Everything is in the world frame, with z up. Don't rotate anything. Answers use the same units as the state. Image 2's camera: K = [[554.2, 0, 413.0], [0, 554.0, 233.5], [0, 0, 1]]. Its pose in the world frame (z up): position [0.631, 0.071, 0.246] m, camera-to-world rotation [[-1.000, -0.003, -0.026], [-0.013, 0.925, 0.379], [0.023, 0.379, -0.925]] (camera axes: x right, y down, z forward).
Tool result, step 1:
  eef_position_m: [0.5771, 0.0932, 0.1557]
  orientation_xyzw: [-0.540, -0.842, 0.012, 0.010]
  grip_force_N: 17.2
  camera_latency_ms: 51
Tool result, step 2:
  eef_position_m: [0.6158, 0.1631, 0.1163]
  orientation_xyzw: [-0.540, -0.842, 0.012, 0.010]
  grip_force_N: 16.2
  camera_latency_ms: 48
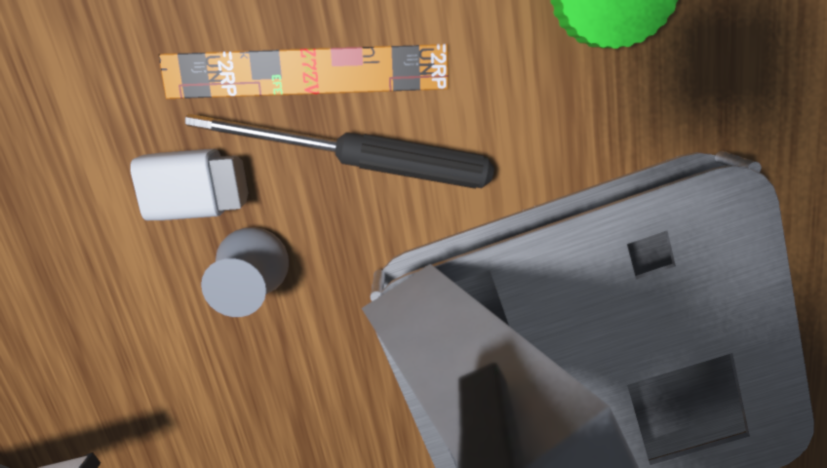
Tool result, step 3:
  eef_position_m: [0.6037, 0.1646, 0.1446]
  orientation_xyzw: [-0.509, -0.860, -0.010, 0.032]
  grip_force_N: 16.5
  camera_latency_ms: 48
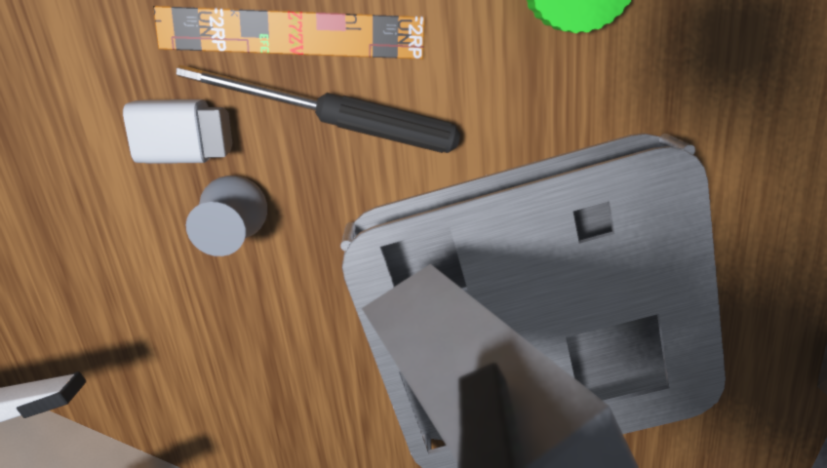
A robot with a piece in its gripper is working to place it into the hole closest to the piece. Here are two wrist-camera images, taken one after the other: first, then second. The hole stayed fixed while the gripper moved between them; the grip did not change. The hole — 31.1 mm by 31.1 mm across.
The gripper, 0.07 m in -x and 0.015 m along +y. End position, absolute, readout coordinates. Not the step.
[0.5337, 0.1796, 0.1446]
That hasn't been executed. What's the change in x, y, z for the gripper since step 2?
[-0.0121, 0.0015, 0.0283]
